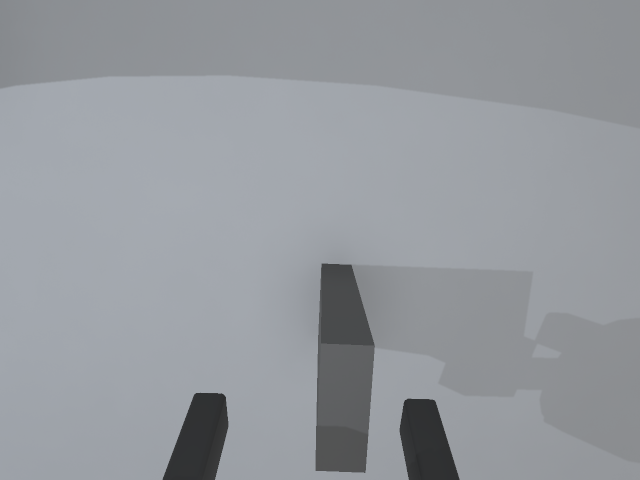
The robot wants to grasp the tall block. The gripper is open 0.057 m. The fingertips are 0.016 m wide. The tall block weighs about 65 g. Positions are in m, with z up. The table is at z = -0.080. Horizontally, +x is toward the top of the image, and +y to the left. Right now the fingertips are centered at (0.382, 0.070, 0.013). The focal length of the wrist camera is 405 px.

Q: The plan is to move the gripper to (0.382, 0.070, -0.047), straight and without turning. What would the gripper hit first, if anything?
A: The tall block

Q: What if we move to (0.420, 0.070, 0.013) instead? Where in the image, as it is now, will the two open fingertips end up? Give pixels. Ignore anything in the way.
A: (223, 298) and (405, 303)
